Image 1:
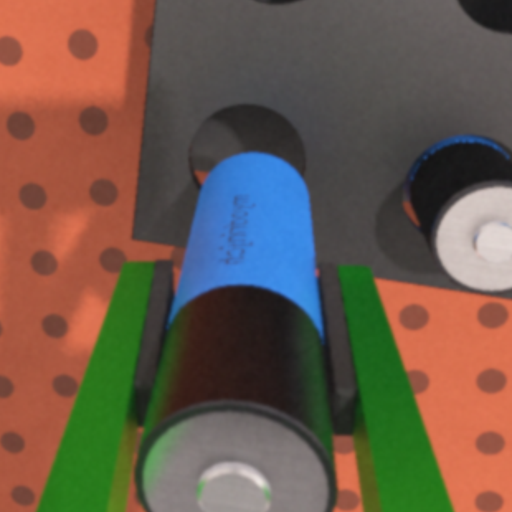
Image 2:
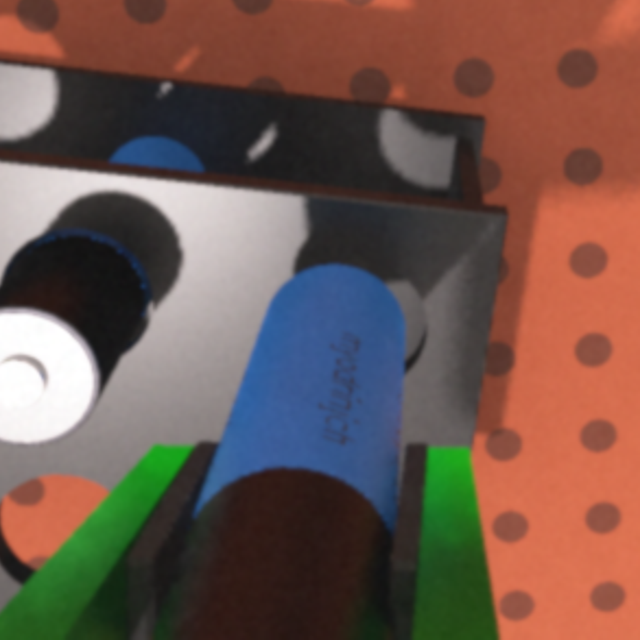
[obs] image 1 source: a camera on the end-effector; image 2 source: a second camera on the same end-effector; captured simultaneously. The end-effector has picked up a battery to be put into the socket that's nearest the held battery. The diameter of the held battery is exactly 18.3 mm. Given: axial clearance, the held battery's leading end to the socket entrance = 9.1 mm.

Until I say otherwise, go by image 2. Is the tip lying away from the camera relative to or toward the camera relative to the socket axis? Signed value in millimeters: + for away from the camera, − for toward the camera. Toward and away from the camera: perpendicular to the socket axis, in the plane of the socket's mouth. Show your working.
Image 2: tip at (334,330), socket at (352,327)
Image 1: tip at (253,203), socket at (246,160)
Let g be the gap along the axis, d the offset away from image 2's camera, and s the offset to the right in image 2
s ≈ -2.3 mm
In image 2 it looks 0.5 mm out along the axis: 0.47 g + 0.88 d + 0.01 s = 0.5
In image 1 it looks 6.9 mm out along the axis: 0.31 g - 0.95 d = 6.9
Solving: g = 9.1 mm, d = -4.3 mm
So: -4.3
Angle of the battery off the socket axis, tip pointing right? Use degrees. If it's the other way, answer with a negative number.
1
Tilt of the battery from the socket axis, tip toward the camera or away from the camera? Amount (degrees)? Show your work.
If it were straight, the battery would be seen about 29° from end-on
It's seen about 27° from end-on
Its tail end leans 29 - 27 = 2° toward the camera, so its tip points away from the camera
So: away, 2 degrees
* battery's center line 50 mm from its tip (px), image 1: (241,385)
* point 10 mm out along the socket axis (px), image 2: (348,365)
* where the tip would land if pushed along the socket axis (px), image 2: (339,297)
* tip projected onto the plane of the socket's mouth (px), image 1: (255,185)
